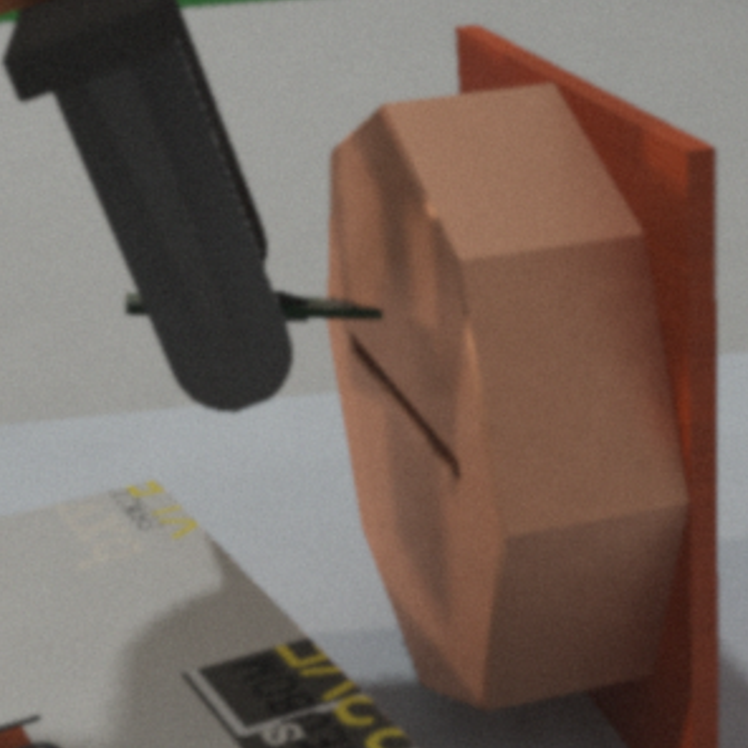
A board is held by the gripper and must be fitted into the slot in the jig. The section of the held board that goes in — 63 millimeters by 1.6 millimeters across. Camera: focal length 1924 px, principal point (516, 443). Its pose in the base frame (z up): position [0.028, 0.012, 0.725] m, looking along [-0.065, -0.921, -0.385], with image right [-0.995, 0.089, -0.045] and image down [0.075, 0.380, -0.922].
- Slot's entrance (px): (399, 401)
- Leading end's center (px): (358, 307)
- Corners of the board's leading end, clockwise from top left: (338, 297), (382, 309), (381, 319), (338, 306)
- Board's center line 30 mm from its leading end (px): (170, 303)
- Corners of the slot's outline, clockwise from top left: (348, 331), (459, 463), (460, 484), (350, 349)
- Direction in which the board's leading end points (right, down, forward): [0.98, 0.01, 0.20]
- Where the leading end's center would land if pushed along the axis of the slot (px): (379, 304)

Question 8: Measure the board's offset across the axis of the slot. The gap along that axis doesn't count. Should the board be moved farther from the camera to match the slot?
No

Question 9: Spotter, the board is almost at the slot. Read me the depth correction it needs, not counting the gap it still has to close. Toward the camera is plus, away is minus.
+2.8 mm

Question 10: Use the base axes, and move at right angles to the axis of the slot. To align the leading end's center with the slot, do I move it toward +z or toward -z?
-z

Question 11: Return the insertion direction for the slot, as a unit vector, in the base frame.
[-0.97, -0.24, 0.00]

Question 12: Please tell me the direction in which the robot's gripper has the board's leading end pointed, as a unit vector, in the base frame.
[-0.99, -0.09, -0.13]

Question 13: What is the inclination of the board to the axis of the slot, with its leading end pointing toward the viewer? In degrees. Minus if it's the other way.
6

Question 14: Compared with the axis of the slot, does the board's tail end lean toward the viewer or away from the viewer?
Away

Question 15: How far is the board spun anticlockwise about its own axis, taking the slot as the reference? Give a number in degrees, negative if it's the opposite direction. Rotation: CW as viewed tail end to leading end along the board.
15

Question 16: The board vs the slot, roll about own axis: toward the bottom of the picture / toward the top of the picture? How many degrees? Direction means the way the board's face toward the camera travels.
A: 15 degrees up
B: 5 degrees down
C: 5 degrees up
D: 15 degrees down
A

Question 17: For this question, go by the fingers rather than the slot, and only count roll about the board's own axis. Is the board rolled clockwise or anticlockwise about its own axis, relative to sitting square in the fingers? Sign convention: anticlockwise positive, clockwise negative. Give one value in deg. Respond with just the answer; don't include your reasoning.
15

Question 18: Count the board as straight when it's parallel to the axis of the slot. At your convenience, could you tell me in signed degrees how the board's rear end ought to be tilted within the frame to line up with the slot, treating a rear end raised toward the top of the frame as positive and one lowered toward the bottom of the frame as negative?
-10°

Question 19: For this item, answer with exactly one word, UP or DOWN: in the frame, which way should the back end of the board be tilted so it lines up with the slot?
DOWN

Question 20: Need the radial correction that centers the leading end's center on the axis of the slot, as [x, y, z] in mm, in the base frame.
[-2.0, 8.0, -14.1]

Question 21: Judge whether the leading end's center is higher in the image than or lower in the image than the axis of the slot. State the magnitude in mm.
Higher, 16.0 mm

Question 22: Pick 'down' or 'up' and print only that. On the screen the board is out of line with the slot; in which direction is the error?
up
